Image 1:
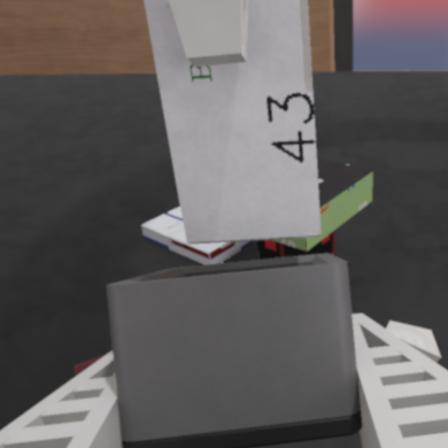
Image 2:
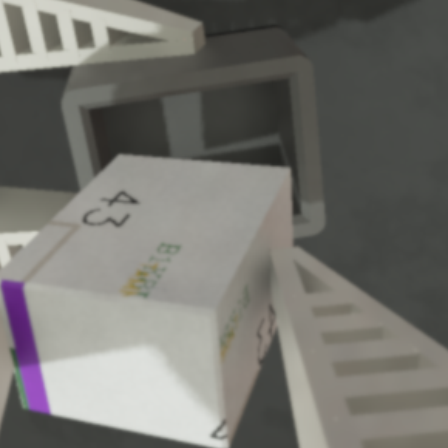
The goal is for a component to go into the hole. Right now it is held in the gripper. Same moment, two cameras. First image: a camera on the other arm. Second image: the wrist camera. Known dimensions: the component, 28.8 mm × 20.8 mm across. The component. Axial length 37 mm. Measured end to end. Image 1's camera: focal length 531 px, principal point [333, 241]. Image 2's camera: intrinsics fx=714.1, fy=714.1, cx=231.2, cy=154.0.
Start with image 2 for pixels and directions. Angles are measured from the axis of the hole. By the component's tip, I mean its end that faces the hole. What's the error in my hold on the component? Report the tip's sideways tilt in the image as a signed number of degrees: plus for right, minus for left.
25°
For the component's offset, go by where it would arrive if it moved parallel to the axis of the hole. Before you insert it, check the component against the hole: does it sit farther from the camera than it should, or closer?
Farther
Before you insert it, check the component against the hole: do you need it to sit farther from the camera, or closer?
Closer
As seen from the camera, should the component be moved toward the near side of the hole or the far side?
near
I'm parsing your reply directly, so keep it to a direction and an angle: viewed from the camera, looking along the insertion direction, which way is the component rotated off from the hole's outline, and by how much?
clockwise 3°
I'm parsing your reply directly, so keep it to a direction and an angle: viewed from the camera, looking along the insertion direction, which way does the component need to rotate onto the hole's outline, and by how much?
counterclockwise 3°
